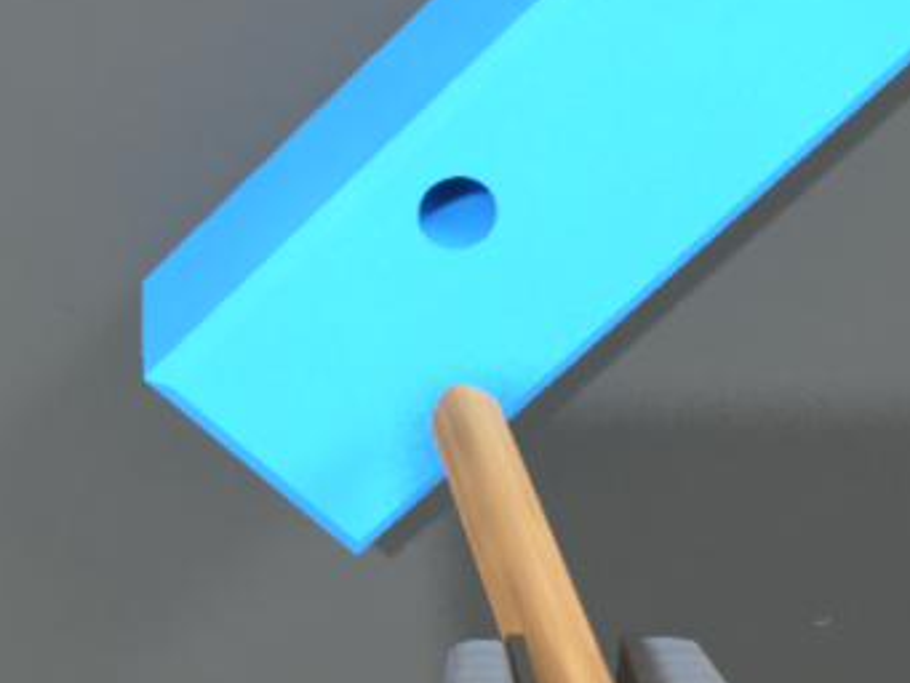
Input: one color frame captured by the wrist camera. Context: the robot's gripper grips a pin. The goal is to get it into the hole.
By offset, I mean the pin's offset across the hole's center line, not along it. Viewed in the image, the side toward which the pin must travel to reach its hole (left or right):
Right

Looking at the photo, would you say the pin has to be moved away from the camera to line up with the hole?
No

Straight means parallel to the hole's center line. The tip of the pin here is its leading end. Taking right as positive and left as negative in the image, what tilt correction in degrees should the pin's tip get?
3°

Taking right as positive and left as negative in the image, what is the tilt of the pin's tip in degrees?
-3°
